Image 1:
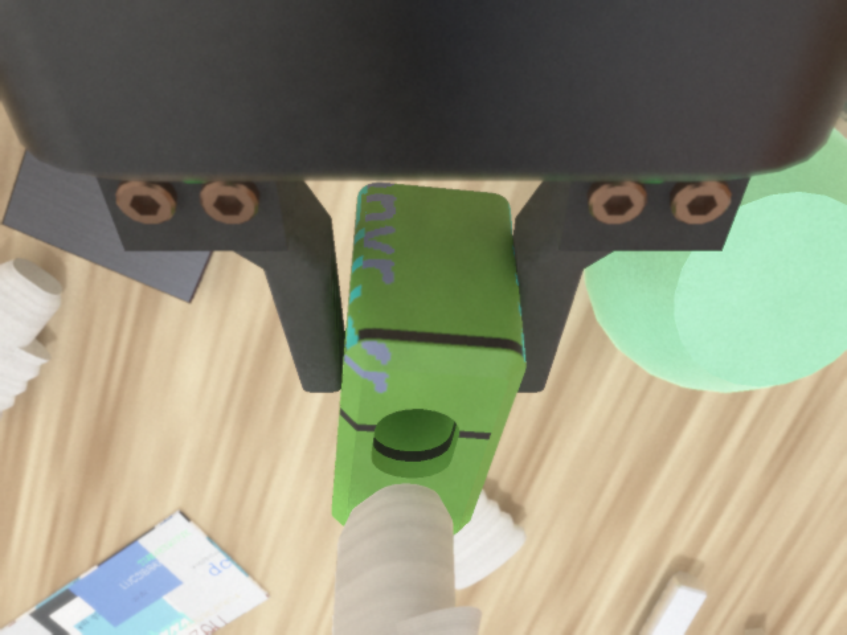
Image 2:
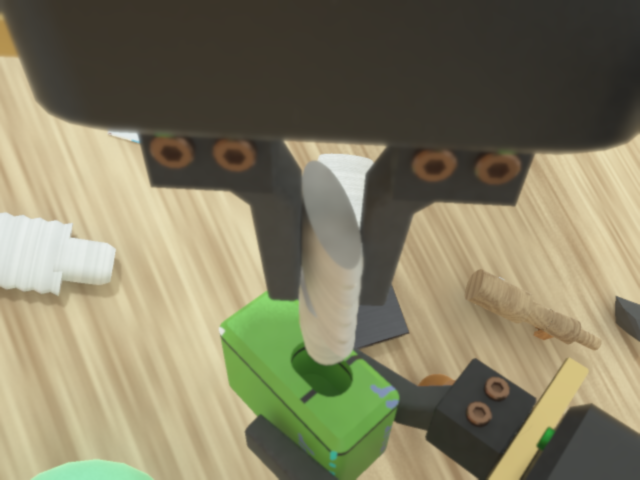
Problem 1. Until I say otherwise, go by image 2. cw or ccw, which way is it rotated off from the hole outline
cw

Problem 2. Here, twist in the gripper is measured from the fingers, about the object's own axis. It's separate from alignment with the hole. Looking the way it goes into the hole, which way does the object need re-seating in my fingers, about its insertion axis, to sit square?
Clockwise

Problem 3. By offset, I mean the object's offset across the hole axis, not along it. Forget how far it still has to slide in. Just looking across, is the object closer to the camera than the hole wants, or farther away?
farther away

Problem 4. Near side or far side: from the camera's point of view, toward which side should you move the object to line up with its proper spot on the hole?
Near side
